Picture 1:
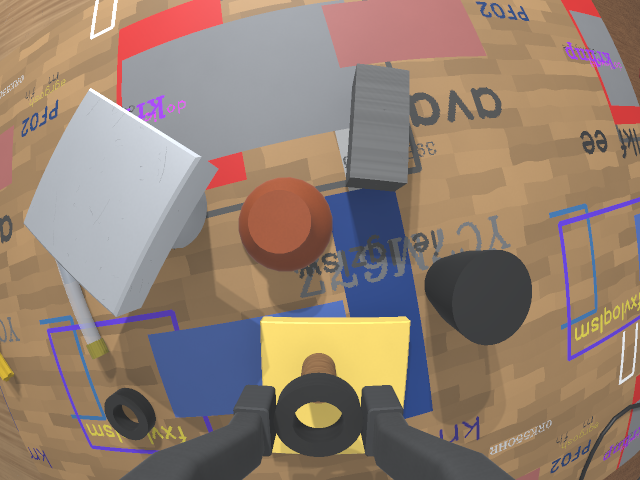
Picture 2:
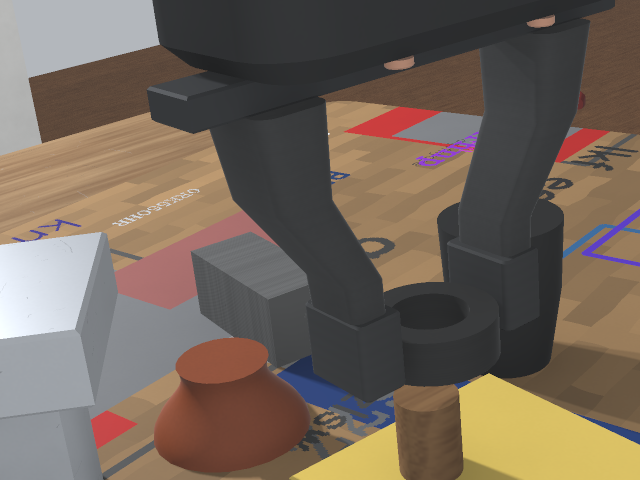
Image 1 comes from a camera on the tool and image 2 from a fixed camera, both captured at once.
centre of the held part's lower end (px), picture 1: (318, 408)
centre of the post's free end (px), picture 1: (318, 387)
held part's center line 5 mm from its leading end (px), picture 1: (318, 416)
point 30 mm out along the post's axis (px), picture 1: (318, 432)
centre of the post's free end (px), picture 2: (425, 394)
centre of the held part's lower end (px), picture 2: (432, 352)
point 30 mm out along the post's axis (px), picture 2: (416, 265)
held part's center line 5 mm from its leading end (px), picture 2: (430, 331)
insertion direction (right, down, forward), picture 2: [0.10, 0.92, 0.37]
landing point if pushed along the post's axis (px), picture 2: (435, 398)
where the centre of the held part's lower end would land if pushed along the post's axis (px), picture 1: (318, 394)
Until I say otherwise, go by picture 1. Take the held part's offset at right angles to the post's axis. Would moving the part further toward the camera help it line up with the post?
Yes
